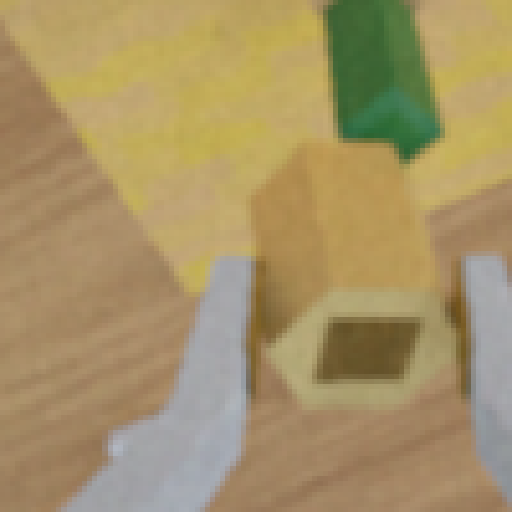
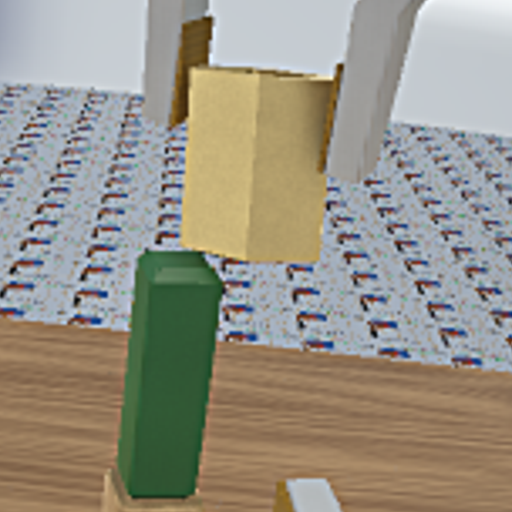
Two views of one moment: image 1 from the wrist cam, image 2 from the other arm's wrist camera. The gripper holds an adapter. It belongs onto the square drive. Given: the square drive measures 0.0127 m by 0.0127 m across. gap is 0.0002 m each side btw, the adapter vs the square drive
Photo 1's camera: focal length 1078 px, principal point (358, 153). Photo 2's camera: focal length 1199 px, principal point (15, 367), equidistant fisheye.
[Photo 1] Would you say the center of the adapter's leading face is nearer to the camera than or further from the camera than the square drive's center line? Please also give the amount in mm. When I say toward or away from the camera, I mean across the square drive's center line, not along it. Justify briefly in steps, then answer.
Photo 1: leading end at (335, 200), square drive at (392, 141)
Photo 2: leading end at (252, 246), square drive at (180, 259)
Let g be the gap along the axis, d the offset away from photo 1's camera, and s the offset to the right in photo 1
s ≈ -9.9 mm
In photo 1 it looks 7.4 mm out along the axis: 0.57 g + 0.82 d + 0.04 s = 7.4
In photo 2 it looks 3.5 mm out along the axis: 0.95 g + 0.3 d + 0.11 s = 3.5
Solving: g = 2.3 mm, d = 7.9 mm
Final answer: Further, 7.9 mm
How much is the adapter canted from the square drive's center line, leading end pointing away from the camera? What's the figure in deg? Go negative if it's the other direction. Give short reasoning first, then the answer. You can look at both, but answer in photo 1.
Leading end at (335, 200)
30 mm back along its center line: (367, 349)
If it were straight, that would be at (349, 339)
The difference has a component of 14.2 px further from the camera
At about 5.39 px/mm, that's 14.2 / 5.39 = 2.6 mm
Its tail end leans asin(2.6 / 30) = 5° that way, so its leading end points nearer to the camera
Final answer: -5
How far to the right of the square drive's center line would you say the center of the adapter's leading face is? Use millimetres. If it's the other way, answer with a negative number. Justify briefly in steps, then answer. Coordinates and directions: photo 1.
Leading end at (335, 200), square drive at (392, 141)
Gap along the axis ≈ 2.3 mm
Pushed straight on, it lands at (334, 191)
Its miss has a component of 64.4 px to the left
Scale that way ≈ 6.48 px/mm
Offset = 64.4 / 6.48 = 9.9 mm
Final answer: -9.9
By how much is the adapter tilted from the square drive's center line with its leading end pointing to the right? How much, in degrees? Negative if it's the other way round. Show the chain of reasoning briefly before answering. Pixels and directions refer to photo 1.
Leading end at (335, 200)
30 mm back along its center line: (367, 349)
If it were straight, that would be at (349, 339)
The difference has a component of 15.9 px to the right
At about 7.53 px/mm, that's 15.9 / 7.53 = 2.1 mm
Its tail end leans asin(2.1 / 30) = 4° that way, so its leading end points to the left
Final answer: -4
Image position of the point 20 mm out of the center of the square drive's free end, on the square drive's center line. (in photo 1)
(407, 224)
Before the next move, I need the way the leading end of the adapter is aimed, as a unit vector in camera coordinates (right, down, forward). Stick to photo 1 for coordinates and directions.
[-0.16, -0.63, 0.76]
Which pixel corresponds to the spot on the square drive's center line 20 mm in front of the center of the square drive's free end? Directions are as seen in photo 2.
(192, 145)
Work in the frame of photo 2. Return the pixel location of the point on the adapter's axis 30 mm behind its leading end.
(265, 73)
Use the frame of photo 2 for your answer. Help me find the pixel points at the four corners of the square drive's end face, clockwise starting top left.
(144, 248), (202, 249), (218, 270), (157, 269)
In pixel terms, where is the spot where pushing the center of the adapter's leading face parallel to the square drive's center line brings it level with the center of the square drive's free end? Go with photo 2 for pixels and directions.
(250, 259)
